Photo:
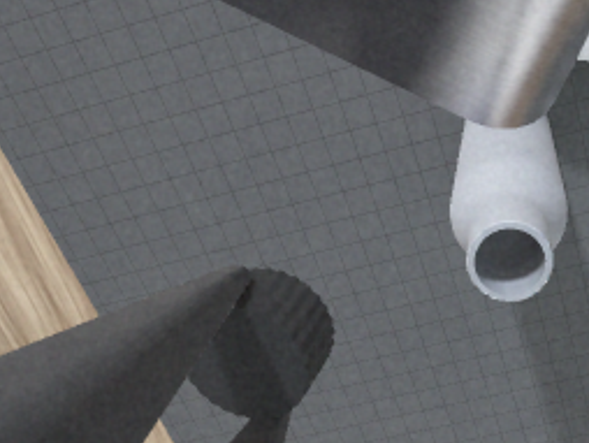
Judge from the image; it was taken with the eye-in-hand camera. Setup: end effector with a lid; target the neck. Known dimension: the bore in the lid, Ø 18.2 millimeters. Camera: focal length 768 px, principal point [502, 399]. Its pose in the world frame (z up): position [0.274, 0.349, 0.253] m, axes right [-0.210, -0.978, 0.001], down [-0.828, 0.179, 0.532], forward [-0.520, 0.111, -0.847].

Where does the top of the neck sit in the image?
[509, 262]

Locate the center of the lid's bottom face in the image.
[275, 324]

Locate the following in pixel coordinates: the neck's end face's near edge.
[524, 223]

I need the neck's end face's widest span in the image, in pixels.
87 px

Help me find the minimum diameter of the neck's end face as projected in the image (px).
81 px

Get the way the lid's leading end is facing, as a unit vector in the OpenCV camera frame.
[0.13, -0.56, 0.82]

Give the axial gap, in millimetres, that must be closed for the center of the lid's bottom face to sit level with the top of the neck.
12.8 mm

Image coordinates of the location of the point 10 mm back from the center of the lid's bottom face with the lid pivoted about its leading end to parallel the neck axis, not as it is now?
[261, 349]

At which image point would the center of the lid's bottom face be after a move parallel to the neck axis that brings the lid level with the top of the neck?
[291, 295]

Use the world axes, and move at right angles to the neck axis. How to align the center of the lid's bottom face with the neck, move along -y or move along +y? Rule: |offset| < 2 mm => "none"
-y

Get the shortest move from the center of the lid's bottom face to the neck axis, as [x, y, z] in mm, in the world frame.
[-2.4, -44.8, 0.0]

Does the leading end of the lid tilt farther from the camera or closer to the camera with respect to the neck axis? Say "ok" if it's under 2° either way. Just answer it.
closer

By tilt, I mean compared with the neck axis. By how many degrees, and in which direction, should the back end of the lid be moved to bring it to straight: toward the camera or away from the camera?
4°, toward the camera

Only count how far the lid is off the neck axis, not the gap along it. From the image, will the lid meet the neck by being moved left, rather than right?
No

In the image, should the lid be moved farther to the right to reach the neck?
Yes

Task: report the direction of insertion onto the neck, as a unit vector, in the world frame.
[0.00, 0.00, -1.00]

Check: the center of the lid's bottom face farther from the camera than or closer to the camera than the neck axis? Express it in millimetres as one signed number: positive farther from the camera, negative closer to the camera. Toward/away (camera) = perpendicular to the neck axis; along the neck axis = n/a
20.7

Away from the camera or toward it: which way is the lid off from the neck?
away
